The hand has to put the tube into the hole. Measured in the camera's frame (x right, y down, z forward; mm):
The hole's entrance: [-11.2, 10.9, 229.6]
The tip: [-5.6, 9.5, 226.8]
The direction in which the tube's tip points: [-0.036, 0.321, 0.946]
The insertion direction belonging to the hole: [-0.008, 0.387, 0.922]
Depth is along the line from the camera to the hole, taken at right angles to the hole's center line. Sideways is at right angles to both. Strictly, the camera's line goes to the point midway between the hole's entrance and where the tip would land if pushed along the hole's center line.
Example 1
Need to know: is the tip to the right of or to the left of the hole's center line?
right
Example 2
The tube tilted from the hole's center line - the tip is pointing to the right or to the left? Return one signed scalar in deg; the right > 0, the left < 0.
-1
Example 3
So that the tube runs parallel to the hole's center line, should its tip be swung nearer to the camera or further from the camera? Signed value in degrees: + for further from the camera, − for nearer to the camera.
-4
